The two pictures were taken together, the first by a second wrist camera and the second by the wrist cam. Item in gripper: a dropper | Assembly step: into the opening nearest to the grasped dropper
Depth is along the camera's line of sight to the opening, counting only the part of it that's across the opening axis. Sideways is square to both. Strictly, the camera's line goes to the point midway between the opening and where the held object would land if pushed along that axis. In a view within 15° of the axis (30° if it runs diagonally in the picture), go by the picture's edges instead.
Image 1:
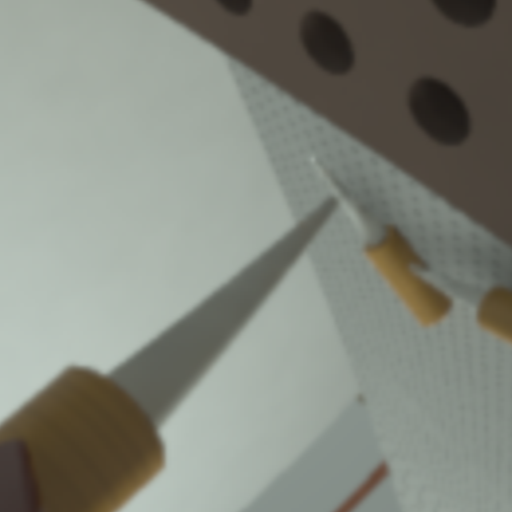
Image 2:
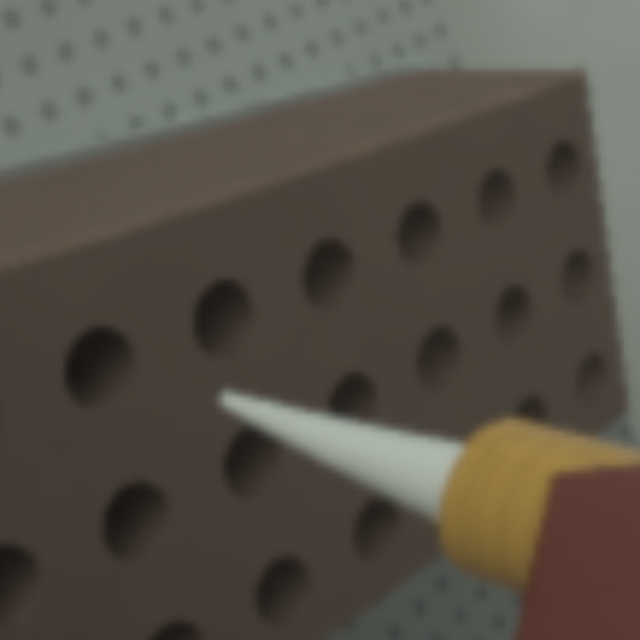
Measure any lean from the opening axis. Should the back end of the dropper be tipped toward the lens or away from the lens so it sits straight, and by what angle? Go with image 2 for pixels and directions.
Away from the lens, 5°
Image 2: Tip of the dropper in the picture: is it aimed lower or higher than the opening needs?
higher
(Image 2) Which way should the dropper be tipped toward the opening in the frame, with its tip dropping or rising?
dropping
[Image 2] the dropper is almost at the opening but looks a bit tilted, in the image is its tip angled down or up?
its tip is angled up.
